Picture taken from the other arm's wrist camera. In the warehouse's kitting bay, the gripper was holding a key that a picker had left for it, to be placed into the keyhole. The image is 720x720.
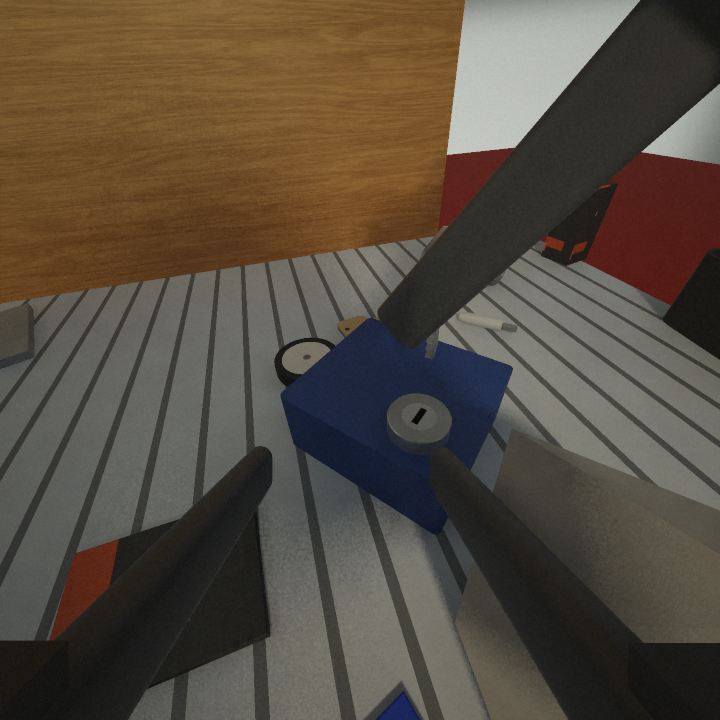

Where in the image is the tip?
(430, 357)
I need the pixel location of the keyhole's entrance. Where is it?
(419, 416)
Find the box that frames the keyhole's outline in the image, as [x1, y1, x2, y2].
[411, 407, 427, 424]
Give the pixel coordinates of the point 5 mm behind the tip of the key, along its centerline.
(431, 346)
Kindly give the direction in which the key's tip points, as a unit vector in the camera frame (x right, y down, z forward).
[0.10, 0.74, 0.67]
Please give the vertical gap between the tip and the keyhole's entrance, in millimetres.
30
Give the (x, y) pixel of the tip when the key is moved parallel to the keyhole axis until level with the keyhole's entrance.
(423, 410)
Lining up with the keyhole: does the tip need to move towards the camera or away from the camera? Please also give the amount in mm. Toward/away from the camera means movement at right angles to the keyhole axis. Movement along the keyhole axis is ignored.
4 mm towards
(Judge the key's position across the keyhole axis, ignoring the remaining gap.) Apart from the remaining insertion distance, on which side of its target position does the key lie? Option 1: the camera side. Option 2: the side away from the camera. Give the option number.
2
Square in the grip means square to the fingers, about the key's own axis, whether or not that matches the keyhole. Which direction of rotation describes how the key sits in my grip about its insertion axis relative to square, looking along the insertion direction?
Counterclockwise
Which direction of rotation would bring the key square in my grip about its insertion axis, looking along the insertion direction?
Clockwise
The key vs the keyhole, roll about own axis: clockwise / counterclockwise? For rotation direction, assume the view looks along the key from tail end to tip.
counterclockwise
